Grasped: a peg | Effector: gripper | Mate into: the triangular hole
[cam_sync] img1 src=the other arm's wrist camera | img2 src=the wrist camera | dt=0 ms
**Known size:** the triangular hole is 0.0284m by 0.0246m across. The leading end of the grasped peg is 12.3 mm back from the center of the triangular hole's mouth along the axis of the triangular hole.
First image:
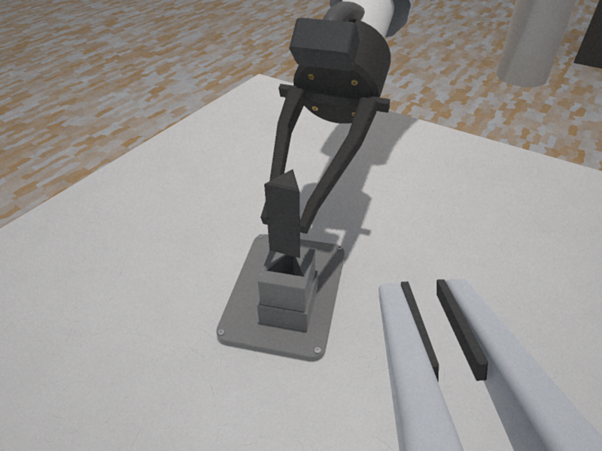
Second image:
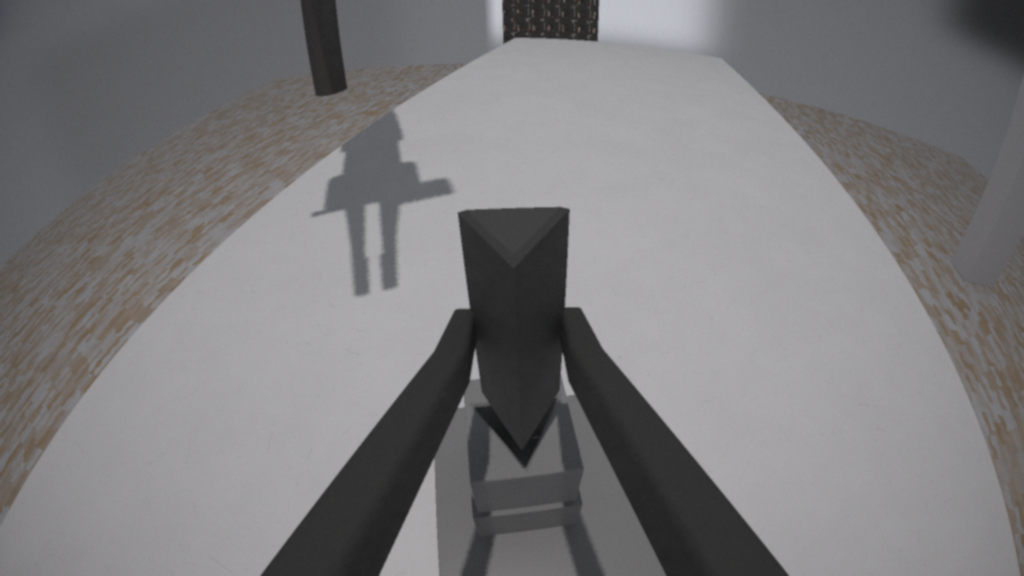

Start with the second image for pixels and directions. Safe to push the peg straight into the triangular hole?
Not yet. Twist the peg 7° counterclockwise, as seen from its top. Shift the peg 4 mm away from the camera. Then push it straight in.
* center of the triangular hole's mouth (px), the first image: (287, 264)
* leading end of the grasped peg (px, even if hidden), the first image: (288, 248)
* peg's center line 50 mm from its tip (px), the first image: (286, 196)
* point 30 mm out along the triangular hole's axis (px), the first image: (286, 235)
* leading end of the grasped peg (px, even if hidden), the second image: (521, 412)
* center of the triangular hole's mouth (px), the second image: (519, 421)
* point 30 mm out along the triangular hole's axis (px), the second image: (517, 362)
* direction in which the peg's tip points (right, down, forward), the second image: [0.03, 0.77, 0.63]
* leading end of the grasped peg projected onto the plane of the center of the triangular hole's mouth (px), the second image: (521, 433)
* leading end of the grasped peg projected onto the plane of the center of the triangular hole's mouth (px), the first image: (288, 260)

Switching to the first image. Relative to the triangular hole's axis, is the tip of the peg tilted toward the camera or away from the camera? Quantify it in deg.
away, 1°

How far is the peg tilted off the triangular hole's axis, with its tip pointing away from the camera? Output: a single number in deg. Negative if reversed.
1
